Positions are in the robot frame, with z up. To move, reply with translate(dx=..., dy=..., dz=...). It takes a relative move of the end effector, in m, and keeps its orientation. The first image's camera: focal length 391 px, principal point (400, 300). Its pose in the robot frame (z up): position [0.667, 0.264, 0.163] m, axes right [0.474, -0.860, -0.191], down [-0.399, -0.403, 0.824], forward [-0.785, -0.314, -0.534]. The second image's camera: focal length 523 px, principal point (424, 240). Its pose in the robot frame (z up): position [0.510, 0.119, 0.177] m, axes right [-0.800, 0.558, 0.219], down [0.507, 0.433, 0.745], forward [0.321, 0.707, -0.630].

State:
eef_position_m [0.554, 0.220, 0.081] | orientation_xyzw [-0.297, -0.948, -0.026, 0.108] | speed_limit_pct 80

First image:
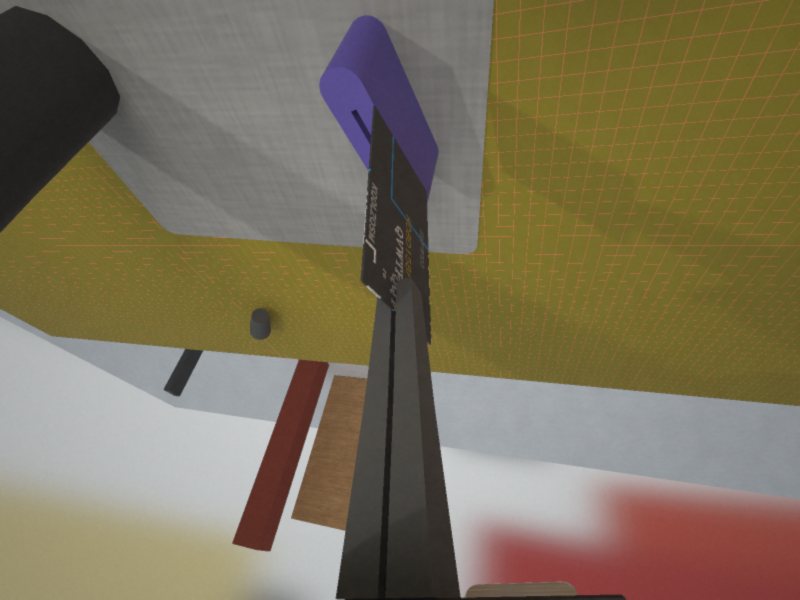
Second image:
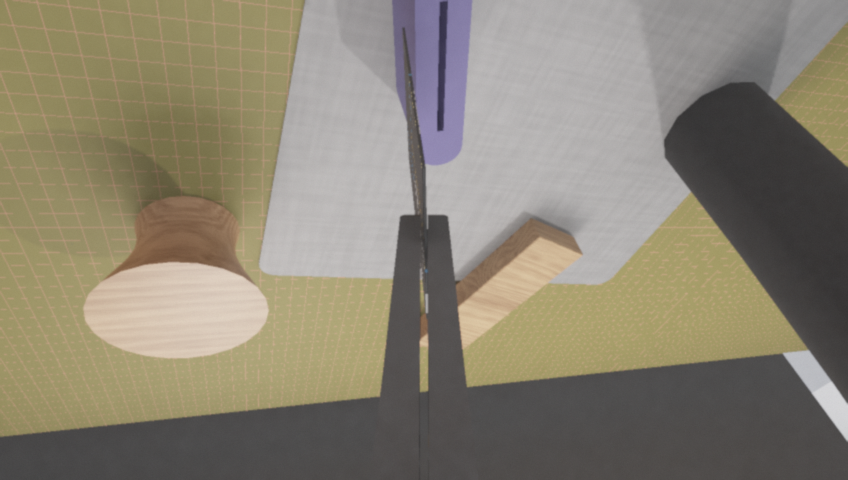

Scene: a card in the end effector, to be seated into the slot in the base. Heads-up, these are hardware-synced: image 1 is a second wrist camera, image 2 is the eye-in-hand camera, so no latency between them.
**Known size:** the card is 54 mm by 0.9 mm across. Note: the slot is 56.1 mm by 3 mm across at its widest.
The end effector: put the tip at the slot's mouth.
translate(dx=-0.015, dy=0.005, dz=-0.007)
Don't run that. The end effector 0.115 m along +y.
translate(dx=0.000, dy=0.115, dz=0.000)
